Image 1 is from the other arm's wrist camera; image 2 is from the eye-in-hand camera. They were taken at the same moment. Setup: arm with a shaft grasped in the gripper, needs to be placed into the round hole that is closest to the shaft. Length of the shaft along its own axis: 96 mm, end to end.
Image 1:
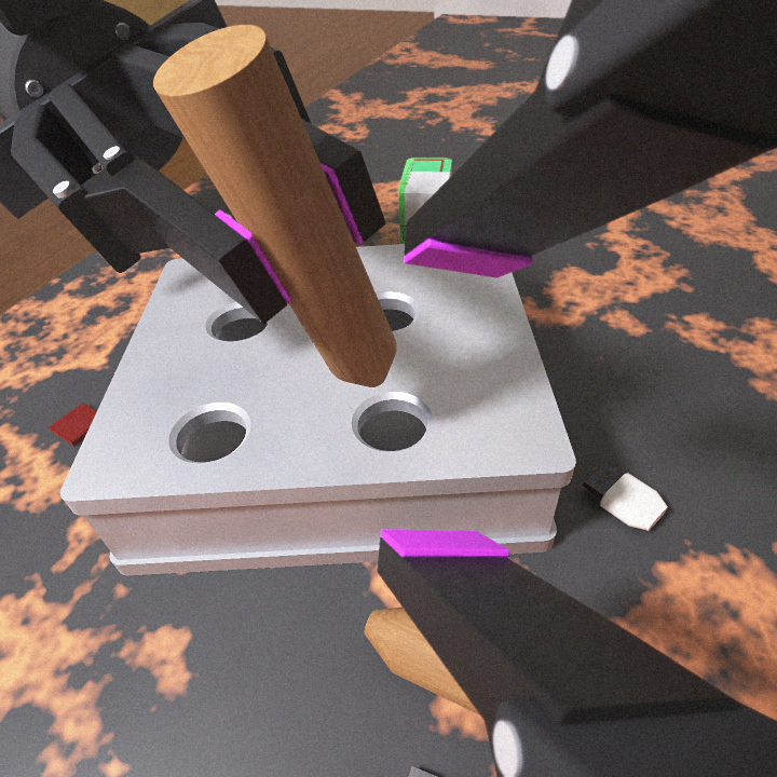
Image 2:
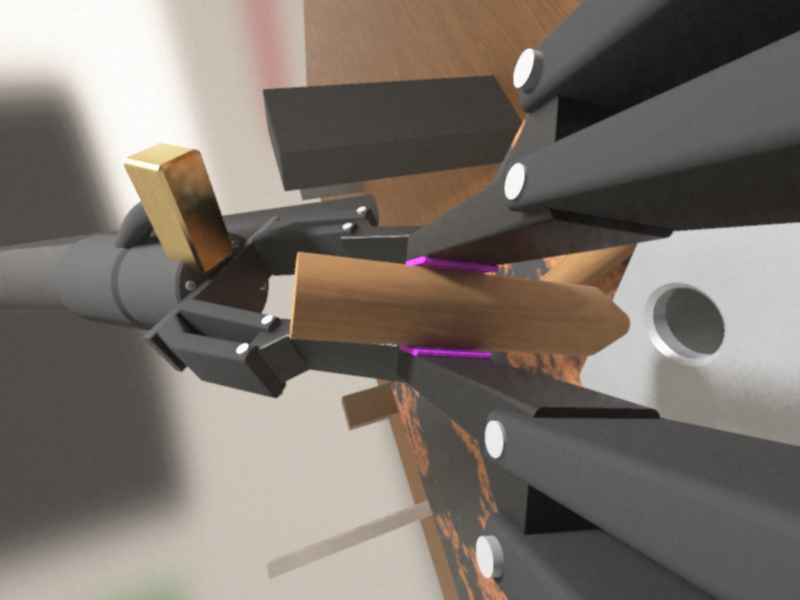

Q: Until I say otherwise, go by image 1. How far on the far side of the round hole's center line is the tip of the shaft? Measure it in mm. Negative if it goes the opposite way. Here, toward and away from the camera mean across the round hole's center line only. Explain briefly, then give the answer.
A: Image 1: leading end at (374, 376), round hole at (392, 420)
Image 2: leading end at (619, 324), round hole at (681, 324)
Let g be the gap along the axis, d the offset away from image 1's camera, and s the offset to the right in image 1
s ≈ -4.5 mm
In image 1 it looks 13.5 mm out along the axis: 0.68 g + 0.73 d + 0.01 s = 13.5
In image 2 it looks 14.5 mm out along the axis: 0.66 g - 0.44 d + 0.61 s = 14.5
Solving: g = 23.7 mm, d = -3.6 mm
So: -3.6

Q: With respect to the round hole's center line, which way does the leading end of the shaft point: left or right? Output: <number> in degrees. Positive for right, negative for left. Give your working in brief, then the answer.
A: Leading end at (374, 376)
50 mm back along its center line: (312, 257)
If it were straight, that would be at (359, 225)
The difference has a component of 48.6 px left
At about 4.21 px/mm, that's 48.6 / 4.21 = 11.5 mm
Its rear end leans asin(11.5 / 50) = 13° that way, so its leading end points right
So: 13

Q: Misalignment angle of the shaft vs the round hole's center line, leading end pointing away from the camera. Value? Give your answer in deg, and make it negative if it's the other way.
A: 11

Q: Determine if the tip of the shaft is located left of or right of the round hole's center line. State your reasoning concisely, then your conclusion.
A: Leading end at (374, 376), round hole at (392, 420)
Gap along the axis ≈ 23.8 mm
Pushed straight in, it lands at (379, 429)
Its miss has a component of 13.4 px left
Scale that way ≈ 2.99 px/mm
Offset = 13.4 / 2.99 = 4.5 mm
So: left
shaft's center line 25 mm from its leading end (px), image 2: (549, 317)
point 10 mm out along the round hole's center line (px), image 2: (658, 331)
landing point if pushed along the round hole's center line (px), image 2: (677, 307)

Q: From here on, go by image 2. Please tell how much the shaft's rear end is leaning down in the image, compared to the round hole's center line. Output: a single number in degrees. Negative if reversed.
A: -17

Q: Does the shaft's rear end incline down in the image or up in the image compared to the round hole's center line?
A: up
